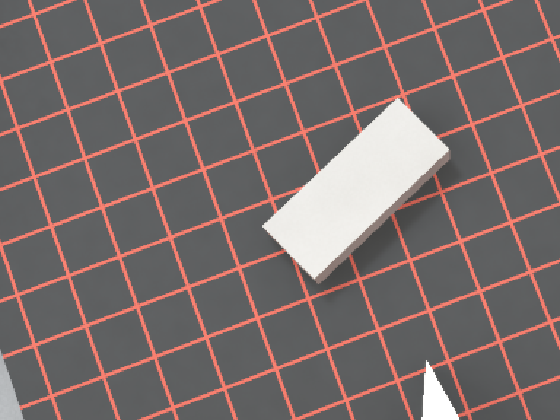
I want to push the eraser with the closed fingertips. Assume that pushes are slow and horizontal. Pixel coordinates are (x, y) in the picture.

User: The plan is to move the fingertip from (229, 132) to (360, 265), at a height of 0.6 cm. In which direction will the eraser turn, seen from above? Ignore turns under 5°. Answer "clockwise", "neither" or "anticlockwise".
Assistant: anticlockwise
